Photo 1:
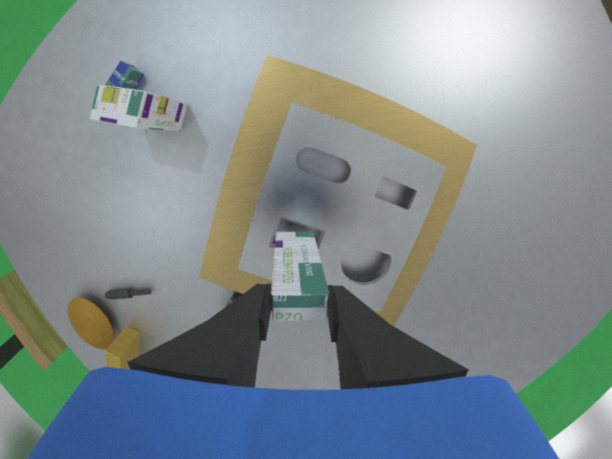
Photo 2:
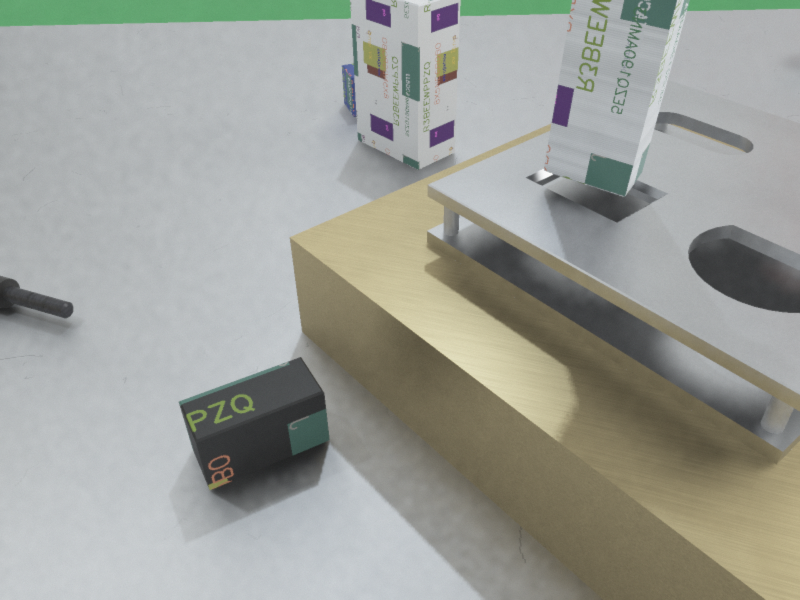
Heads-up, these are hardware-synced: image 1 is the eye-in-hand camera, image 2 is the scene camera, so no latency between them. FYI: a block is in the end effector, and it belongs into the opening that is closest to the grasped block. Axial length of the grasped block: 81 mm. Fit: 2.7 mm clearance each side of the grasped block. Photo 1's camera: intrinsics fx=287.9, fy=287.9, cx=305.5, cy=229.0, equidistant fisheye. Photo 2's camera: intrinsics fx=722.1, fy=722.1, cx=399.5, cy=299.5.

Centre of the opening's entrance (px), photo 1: (296, 239)
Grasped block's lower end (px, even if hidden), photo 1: (294, 241)
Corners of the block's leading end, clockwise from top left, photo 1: (277, 232), (311, 232), (311, 250), (277, 250)
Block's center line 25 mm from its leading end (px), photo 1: (295, 256)
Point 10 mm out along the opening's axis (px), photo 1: (296, 243)
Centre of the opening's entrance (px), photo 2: (595, 185)
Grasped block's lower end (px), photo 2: (592, 173)
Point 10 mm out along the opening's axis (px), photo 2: (600, 156)
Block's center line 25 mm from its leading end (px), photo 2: (609, 97)
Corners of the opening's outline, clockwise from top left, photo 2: (534, 177), (577, 157), (658, 193), (616, 217)
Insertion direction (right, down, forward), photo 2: [0.01, 0.78, 0.62]
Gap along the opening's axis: 4.1 mm
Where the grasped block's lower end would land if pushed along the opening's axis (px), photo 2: (590, 185)
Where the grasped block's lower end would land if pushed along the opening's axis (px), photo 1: (294, 239)

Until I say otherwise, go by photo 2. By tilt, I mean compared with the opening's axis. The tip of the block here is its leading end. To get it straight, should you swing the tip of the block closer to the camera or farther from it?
closer

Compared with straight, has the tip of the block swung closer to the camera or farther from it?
farther

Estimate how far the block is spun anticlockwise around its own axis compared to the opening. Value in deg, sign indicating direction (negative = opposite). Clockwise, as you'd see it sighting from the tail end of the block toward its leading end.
+18

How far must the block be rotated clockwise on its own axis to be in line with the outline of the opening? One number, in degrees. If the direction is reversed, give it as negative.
+18

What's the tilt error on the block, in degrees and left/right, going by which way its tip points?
2° left

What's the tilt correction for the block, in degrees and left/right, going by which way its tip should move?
2° right
